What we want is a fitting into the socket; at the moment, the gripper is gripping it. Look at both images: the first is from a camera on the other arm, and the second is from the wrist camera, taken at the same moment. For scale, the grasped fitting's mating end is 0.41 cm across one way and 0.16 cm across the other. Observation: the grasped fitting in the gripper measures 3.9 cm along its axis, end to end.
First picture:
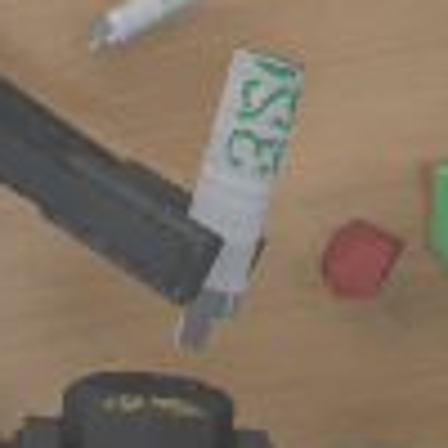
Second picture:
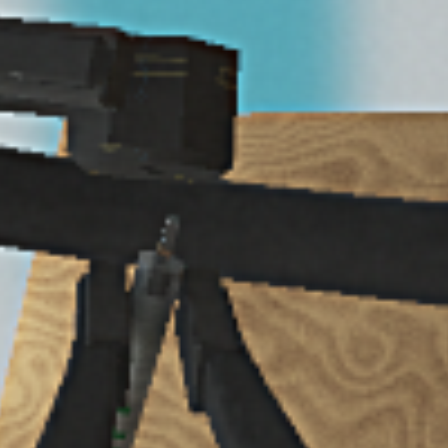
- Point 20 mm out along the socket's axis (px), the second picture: x=145, y=321
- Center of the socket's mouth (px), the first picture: x=146, y=383
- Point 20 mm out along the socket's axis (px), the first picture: x=159, y=237
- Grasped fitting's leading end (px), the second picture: x=173, y=218
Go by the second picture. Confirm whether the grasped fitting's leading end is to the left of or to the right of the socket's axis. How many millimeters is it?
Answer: Right, 3 mm
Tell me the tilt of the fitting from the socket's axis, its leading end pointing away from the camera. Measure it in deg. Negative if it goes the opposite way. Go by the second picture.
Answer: -15.7
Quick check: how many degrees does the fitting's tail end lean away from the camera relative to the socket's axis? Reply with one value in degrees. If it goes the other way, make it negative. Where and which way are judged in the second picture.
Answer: 15.7
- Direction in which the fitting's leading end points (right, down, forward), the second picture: [0.25, -0.95, -0.17]
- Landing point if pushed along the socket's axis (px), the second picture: x=176, y=176
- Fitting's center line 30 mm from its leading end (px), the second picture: x=118, y=417
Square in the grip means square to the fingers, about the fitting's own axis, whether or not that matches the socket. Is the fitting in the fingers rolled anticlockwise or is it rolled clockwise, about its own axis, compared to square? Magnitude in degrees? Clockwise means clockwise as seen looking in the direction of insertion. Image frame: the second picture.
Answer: Unclear from this view: somewhere between 13.0° clockwise and 25.0° anticlockwise. I'd look again from closer, or from another side.
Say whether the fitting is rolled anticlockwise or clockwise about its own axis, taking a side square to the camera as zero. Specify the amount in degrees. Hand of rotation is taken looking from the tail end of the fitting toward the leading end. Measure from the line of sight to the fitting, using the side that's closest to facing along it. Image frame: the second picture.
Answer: Can't tell exactly from this view: probably between 26.0° clockwise and 43.0° anticlockwise. A closer look or another angle would help.
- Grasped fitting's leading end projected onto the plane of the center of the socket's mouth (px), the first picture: x=185, y=385
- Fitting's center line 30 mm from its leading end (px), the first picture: x=249, y=133
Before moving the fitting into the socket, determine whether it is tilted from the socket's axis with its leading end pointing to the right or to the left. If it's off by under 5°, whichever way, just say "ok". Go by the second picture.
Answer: Right
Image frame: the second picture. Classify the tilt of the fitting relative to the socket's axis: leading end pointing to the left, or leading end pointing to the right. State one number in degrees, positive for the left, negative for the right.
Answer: -11.9
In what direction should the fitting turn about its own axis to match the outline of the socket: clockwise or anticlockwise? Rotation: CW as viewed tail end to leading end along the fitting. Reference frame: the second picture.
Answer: Anticlockwise
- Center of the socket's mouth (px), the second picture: x=154, y=171
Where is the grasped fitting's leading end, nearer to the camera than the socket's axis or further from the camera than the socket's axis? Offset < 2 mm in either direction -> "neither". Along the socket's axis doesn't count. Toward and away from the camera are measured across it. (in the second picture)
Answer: Further
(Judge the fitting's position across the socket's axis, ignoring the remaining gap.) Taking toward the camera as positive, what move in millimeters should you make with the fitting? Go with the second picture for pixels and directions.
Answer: 5 mm
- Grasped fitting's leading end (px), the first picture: x=189, y=343
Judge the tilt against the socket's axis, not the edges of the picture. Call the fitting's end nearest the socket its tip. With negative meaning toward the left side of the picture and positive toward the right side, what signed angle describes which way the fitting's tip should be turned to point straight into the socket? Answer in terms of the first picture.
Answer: +9.5°
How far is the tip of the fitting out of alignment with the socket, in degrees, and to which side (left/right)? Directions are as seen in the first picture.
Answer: 9.5 degrees, left
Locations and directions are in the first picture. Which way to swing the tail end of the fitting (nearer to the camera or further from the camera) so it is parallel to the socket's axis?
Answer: Further
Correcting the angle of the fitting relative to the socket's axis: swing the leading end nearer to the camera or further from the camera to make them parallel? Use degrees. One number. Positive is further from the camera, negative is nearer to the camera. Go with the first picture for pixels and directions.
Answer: -17.2
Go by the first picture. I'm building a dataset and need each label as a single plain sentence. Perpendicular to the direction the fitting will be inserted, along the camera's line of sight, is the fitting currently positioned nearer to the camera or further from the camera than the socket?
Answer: It is positioned further from the camera.
